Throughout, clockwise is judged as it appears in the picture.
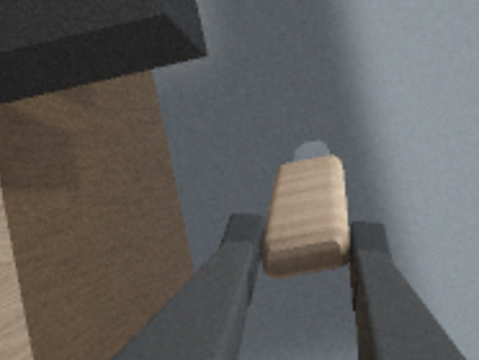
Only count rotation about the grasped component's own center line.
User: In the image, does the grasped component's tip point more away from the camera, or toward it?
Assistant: away

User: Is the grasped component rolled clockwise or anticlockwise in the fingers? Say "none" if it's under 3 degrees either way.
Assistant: anticlockwise

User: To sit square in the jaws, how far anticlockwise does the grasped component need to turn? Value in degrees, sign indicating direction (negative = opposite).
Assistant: -16
